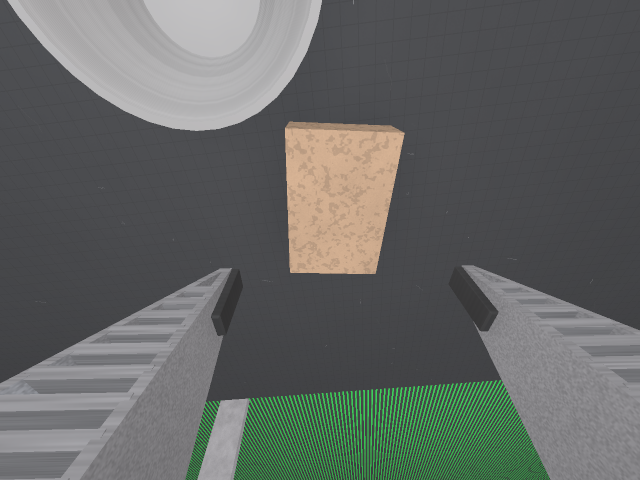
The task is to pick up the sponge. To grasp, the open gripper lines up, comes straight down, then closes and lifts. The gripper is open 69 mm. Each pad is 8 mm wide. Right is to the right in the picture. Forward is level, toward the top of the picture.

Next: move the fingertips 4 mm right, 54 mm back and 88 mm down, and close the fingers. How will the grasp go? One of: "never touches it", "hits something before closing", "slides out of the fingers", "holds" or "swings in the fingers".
holds

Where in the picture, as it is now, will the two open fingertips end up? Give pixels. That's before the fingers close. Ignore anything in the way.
(289, 254) and (380, 253)

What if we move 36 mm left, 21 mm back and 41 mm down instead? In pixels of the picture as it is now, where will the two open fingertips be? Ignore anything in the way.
(198, 256) and (332, 255)

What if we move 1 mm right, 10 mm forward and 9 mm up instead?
(232, 272) and (481, 269)

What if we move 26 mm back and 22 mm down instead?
(263, 290) and (412, 288)
